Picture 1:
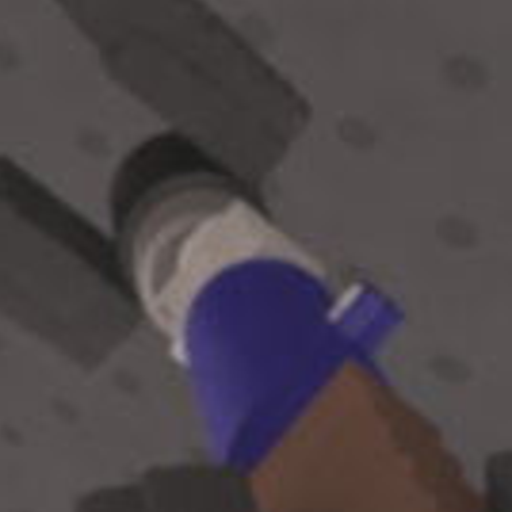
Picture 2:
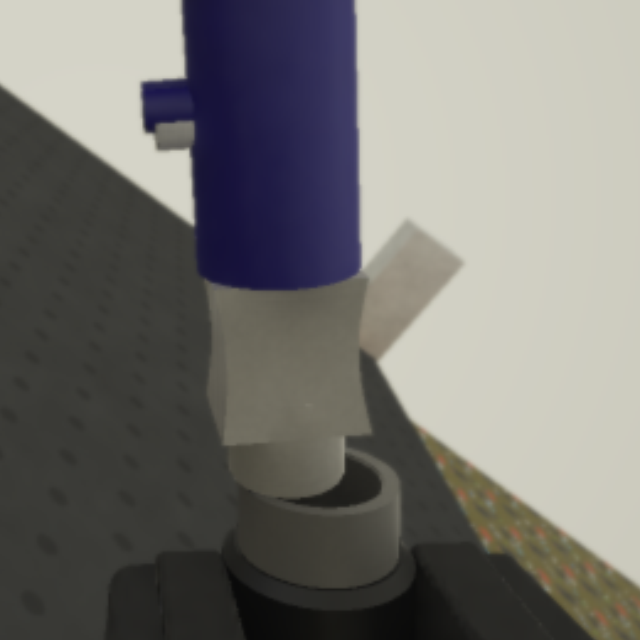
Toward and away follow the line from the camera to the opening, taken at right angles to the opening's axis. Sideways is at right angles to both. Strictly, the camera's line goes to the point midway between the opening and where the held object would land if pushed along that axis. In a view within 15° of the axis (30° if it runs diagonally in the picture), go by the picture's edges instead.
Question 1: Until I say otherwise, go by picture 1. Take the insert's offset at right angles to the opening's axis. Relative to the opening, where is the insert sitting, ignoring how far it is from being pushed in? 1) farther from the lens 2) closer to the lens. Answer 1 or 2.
2

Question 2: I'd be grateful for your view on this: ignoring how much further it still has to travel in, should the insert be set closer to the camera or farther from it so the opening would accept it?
farther

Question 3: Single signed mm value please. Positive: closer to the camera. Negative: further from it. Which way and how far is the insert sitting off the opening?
1.0

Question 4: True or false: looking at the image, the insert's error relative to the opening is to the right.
True

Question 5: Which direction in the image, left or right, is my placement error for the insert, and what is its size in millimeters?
Right, 2.7 mm

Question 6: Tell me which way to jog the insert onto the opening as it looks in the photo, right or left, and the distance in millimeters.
Left, 2.7 millimeters

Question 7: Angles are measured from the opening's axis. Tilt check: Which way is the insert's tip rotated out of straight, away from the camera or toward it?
The tip is rotated 4.2° away from the camera.
